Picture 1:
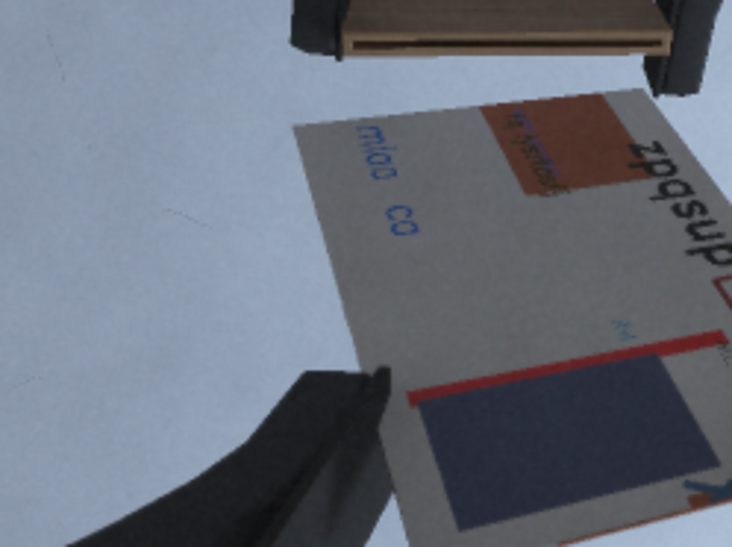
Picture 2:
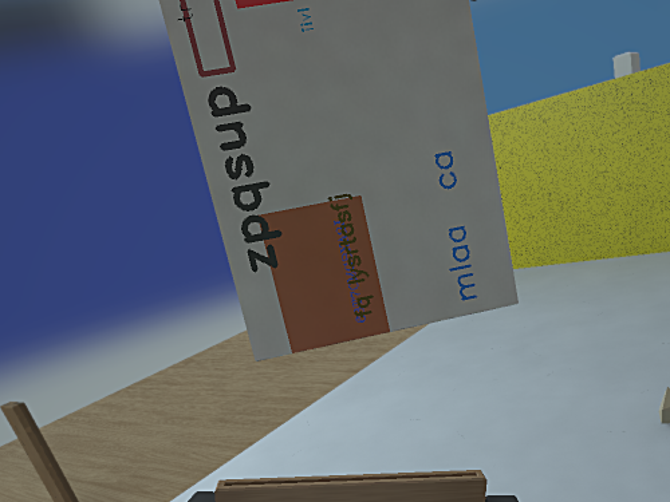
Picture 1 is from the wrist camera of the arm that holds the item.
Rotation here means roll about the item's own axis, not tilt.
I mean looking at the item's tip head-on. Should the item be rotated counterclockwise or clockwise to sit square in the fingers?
Clockwise
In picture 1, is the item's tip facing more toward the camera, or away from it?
Away
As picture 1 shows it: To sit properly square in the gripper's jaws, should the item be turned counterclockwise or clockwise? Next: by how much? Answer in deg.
Counterclockwise, 4°
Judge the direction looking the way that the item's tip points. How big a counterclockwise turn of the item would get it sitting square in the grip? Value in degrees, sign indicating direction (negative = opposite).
4
